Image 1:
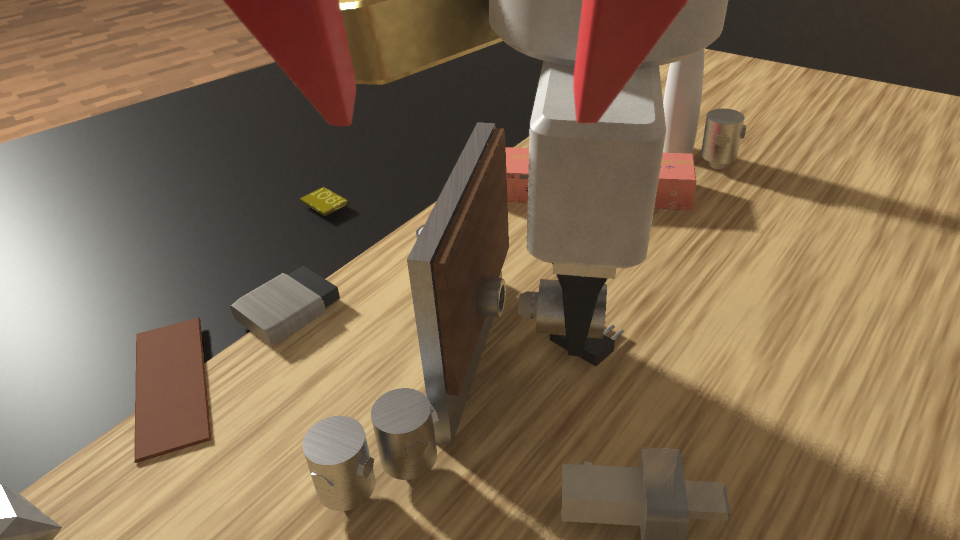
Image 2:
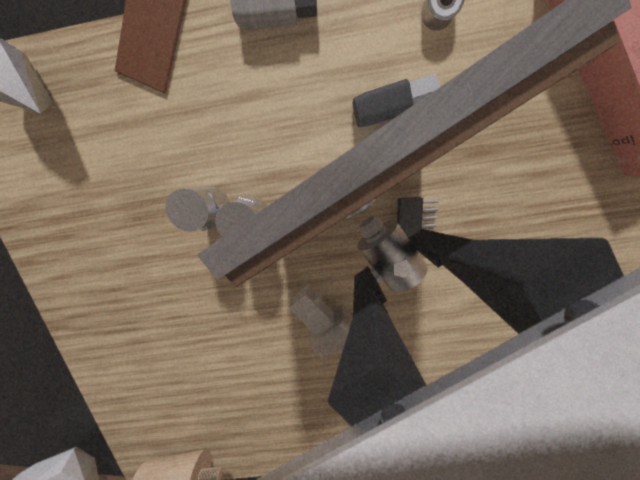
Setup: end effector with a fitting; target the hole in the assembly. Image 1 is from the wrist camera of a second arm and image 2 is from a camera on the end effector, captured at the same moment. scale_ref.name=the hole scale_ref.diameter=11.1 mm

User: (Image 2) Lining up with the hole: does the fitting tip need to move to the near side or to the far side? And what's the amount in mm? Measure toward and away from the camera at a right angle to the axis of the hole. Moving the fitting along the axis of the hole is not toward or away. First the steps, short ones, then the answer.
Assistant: Image 2: leading end at [366, 221], hole at [359, 209]
Image 1: leading end at [519, 304], hole at [501, 298]
Let g be the gap along the axis, d the offset away from image 2's camera, and s the offset to the right in image 2
s ≈ -0.4 mm
In image 2 it looks 6.6 mm out along the axis: 0.98 g - 0.19 d = 6.6
In image 1 it looks 1.5 mm across the axis (down is positive): 0.73 d - 0.68 s = 1.5
Solving: g = 7.1 mm, d = 1.7 mm
=> near side, 1.7 mm
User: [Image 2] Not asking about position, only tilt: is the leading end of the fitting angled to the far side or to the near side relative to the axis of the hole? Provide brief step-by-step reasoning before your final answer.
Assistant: Leading end at [366, 221]
30 mm back along its center line: [402, 269]
If it were straight, that would be at [398, 272]
The difference has a component of 1.3 px to the far side
At about 1.06 px/mm, that's 1.3 / 1.06 = 1.2 mm
Its back end leans asin(1.2 / 30) = 2° that way, so its leading end points to the near side
=> near side
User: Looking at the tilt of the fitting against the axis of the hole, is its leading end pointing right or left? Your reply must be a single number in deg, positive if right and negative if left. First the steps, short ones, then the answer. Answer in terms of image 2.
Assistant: Leading end at [366, 221]
30 mm back along its center line: [402, 269]
If it were straight, that would be at [398, 272]
The difference has a component of 4.7 px right
At about 2.11 px/mm, that's 4.7 / 2.11 = 2.2 mm
Its back end leans asin(2.2 / 30) = 4° that way, so its leading end points left
=> -4
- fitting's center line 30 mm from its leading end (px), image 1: [594, 310]
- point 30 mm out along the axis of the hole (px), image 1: [576, 306]
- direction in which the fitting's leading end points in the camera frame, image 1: [-0.99, -0.08, 0.13]
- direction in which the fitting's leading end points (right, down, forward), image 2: [-0.61, -0.76, -0.21]
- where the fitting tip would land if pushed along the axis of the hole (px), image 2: [358, 209]
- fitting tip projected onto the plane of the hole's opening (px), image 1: [501, 302]
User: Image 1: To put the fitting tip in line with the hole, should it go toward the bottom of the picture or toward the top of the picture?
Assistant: up
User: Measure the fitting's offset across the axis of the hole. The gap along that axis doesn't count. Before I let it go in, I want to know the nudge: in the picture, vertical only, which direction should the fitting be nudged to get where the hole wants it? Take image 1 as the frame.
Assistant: Up
